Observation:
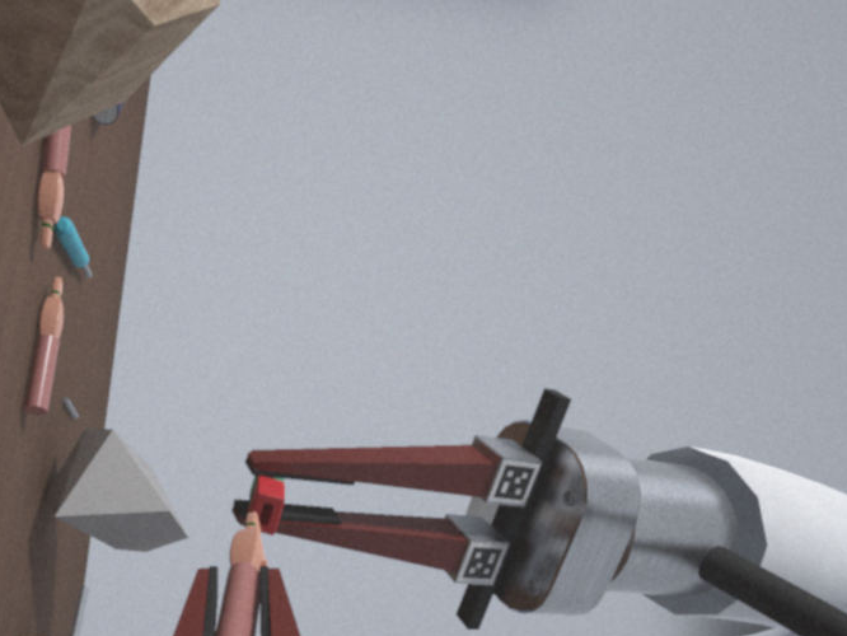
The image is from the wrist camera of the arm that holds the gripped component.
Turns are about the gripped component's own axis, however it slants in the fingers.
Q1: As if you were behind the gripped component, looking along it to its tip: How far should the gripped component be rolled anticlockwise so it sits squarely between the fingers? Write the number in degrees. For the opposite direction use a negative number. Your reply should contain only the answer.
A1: -11.0
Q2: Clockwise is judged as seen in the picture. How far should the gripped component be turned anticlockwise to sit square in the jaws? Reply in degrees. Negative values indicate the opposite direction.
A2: -11.0
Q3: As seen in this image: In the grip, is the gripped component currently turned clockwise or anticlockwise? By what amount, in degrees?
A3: Anticlockwise, 11.0°
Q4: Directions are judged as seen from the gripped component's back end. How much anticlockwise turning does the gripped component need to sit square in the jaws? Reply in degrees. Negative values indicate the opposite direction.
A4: -11.0
